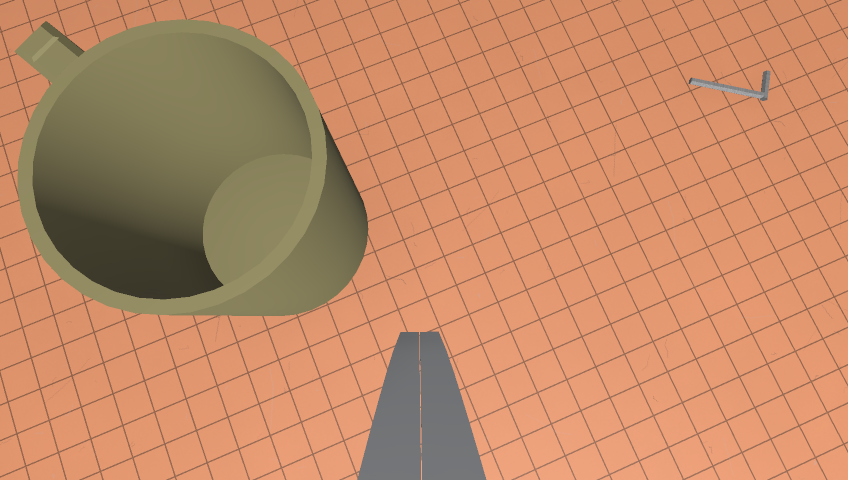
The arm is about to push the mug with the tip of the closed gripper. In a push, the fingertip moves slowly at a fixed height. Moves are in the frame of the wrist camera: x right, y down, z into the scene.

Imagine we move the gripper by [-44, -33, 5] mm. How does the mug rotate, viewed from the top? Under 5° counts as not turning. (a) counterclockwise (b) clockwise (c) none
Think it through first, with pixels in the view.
The push goes from [419, 339] to [284, 236].
In the view, it goes mostly left.
The center of mass is at [236, 198]. Projected to the push's height, it's at [228, 192].
The push's line passes through the center of mass.
Pushing left, through the center of mass, slides it with almost no turn.
Answer: c

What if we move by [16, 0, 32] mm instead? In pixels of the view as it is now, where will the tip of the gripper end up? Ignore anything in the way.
[461, 322]

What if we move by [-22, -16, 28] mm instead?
[362, 282]
